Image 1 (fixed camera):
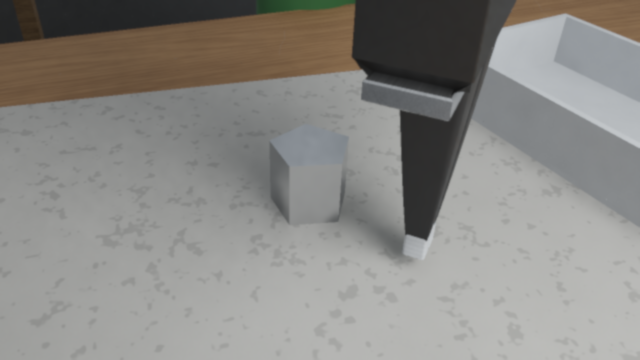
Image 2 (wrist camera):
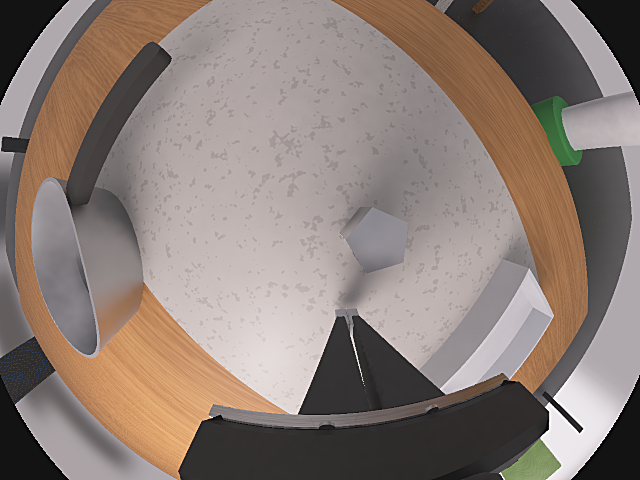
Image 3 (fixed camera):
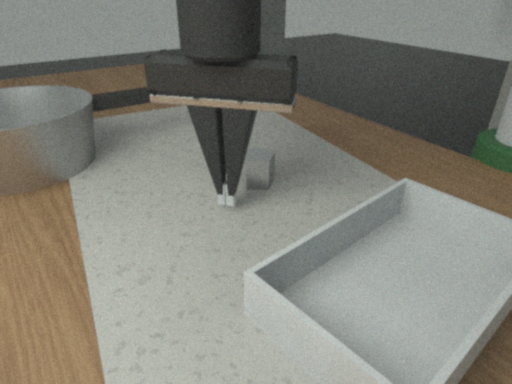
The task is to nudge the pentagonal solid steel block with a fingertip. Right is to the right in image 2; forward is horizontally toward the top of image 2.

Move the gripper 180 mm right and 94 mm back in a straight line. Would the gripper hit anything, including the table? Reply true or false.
true
